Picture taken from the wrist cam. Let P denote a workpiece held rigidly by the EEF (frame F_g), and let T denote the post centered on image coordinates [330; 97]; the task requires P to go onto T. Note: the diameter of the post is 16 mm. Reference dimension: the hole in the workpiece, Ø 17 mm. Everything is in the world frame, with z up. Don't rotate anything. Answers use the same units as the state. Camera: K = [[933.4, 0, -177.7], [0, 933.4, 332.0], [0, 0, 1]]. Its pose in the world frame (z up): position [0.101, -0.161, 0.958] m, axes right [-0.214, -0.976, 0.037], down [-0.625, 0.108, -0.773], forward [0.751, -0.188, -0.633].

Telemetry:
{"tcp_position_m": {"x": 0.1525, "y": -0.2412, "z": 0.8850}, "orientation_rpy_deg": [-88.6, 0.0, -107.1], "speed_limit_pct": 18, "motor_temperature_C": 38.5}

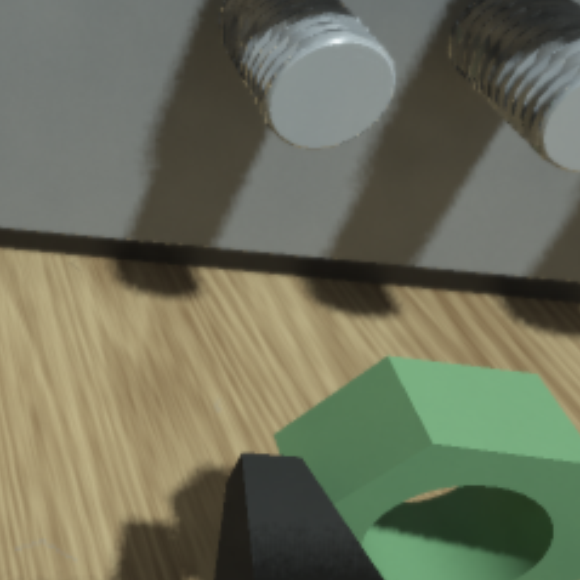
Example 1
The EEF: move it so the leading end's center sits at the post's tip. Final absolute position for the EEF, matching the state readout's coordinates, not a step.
{"x": 0.1915, "y": -0.2485, "z": 0.9090}
